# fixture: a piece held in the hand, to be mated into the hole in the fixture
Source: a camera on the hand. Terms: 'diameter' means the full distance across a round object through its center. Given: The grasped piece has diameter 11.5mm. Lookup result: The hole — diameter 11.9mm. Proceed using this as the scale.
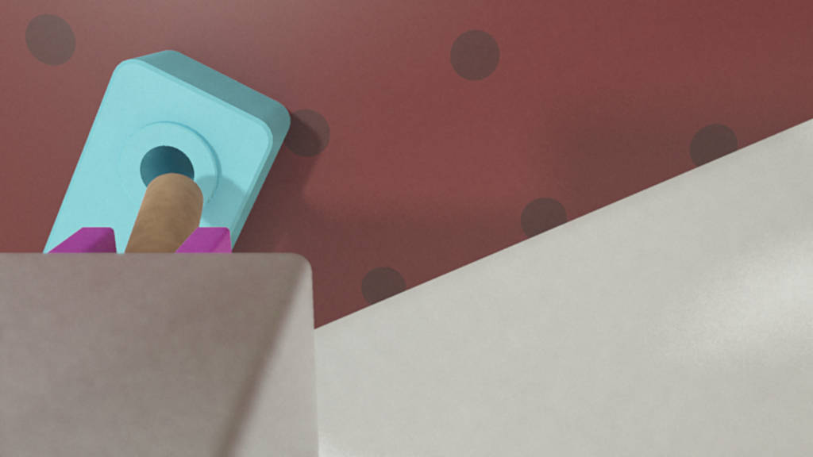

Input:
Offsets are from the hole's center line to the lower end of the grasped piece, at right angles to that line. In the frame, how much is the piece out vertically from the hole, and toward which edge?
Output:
2.5 mm, toward the bottom edge
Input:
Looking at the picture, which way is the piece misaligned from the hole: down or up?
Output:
Down
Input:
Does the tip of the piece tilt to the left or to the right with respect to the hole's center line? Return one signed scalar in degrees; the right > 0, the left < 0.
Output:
-9
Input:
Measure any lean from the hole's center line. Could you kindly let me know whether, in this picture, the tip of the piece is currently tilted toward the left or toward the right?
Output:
The tip is tilted toward the left.
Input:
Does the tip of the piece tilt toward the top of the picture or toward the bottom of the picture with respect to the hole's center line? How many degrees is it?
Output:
10° up
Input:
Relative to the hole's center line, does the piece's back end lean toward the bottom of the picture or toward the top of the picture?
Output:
down
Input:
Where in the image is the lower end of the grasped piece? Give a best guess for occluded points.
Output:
[175, 196]
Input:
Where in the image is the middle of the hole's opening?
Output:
[167, 172]
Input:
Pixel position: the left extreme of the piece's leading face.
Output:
[153, 198]
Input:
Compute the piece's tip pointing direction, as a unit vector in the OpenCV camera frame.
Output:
[-0.16, -0.46, 0.87]
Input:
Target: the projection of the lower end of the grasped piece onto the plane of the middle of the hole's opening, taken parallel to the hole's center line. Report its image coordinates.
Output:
[190, 183]
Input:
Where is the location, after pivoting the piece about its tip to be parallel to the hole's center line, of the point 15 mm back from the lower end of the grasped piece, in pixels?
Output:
[151, 217]
